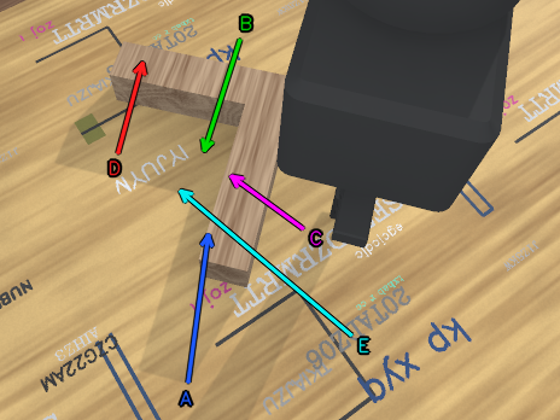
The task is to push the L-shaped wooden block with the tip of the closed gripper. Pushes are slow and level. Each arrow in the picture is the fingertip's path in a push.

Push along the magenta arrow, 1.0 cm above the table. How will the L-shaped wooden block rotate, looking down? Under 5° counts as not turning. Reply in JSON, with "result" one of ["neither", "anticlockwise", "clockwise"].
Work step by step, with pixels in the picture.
The push goes from (302, 228) to (231, 176).
In the picture, it goes mostly left.
The center of mass is at (223, 135).
The push's line passes below the center of mass.
Pushing left, below the center of mass, turns it clockwise.
Answer: {"result": "clockwise"}
